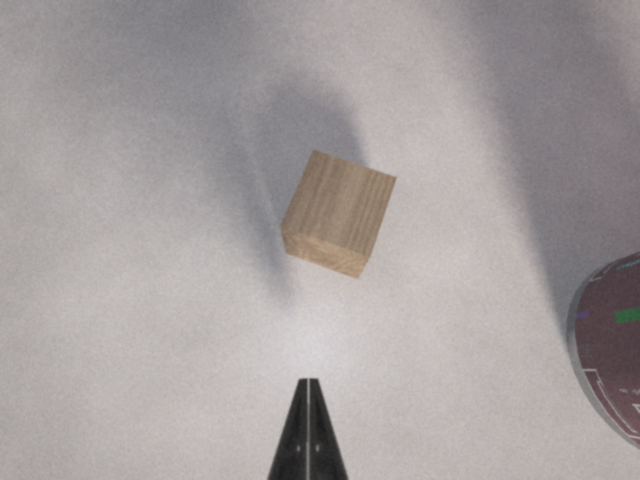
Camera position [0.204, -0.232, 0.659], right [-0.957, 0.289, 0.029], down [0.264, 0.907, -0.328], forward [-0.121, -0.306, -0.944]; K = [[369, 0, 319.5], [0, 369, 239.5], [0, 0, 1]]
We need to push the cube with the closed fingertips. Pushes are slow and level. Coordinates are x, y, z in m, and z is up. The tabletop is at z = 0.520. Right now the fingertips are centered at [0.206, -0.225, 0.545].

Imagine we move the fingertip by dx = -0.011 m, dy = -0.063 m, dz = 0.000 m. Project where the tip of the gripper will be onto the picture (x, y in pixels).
[288, 195]

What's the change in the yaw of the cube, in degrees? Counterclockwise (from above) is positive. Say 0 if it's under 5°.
-40

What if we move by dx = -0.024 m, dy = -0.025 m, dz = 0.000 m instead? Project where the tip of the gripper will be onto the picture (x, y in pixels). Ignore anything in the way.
[360, 289]

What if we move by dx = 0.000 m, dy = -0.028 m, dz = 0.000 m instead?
[283, 303]
